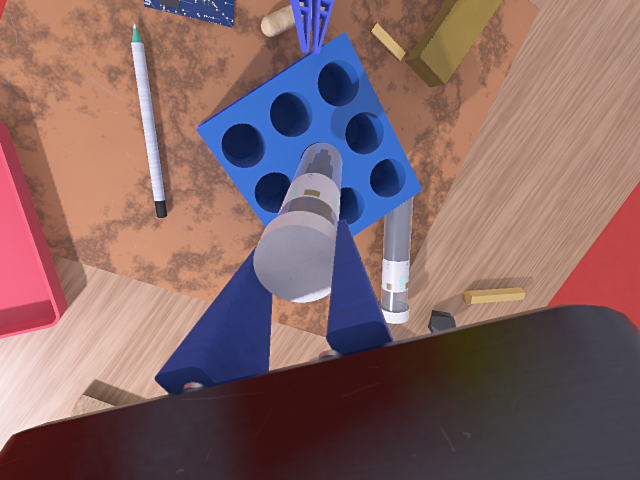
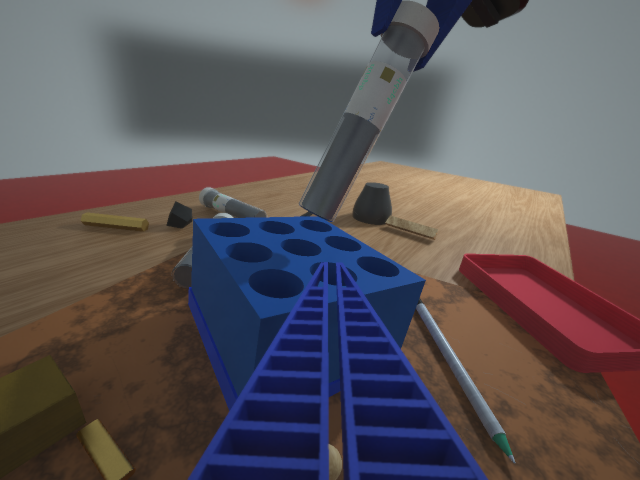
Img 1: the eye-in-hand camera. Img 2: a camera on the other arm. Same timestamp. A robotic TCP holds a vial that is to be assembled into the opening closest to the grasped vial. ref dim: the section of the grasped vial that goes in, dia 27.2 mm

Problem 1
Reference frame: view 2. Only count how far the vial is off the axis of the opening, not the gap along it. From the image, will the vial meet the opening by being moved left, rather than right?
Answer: Yes

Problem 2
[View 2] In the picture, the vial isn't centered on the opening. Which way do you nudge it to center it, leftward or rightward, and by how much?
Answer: Leftward, 5.9 mm

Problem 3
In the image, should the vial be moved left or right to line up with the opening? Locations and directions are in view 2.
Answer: Left

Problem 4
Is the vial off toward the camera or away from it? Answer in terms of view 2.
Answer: toward

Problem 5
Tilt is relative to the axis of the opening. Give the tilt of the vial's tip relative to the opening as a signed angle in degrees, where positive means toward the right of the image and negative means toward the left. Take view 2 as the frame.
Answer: -17°

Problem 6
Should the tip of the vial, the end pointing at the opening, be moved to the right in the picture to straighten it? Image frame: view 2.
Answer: Yes

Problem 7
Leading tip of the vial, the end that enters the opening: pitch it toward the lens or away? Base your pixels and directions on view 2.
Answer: Away
